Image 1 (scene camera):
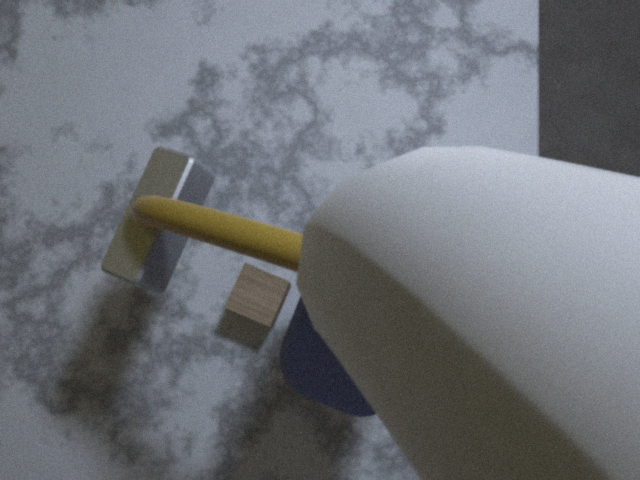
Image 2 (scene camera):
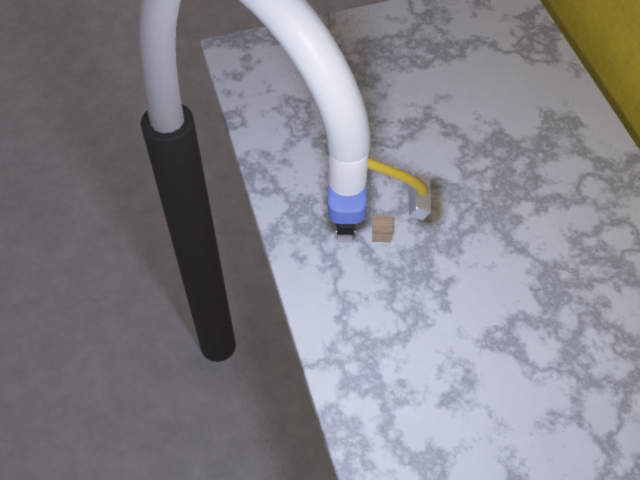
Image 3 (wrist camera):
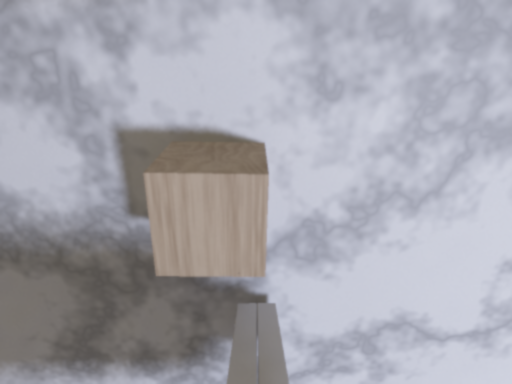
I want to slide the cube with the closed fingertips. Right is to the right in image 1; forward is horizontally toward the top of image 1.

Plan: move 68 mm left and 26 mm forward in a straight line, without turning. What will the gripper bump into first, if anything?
The cube
